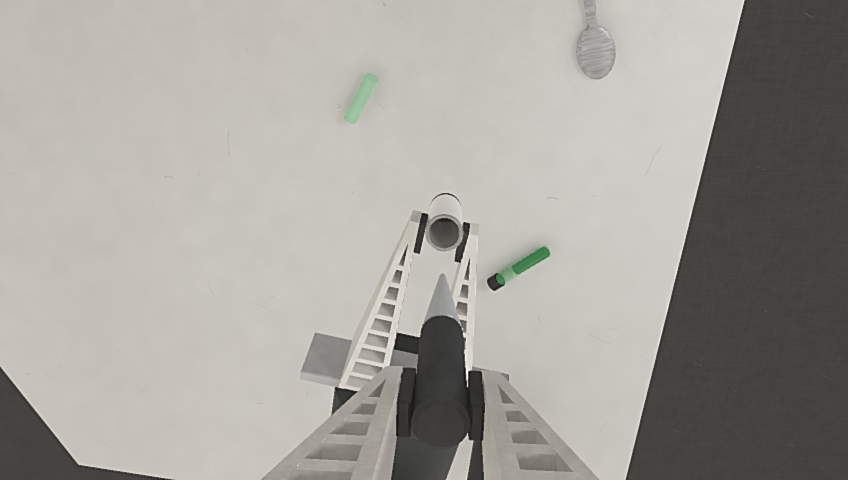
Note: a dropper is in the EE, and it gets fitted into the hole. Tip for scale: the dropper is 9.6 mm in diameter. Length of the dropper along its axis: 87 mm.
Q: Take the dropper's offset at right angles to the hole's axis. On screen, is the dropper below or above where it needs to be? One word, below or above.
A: below
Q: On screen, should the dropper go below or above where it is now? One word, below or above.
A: above
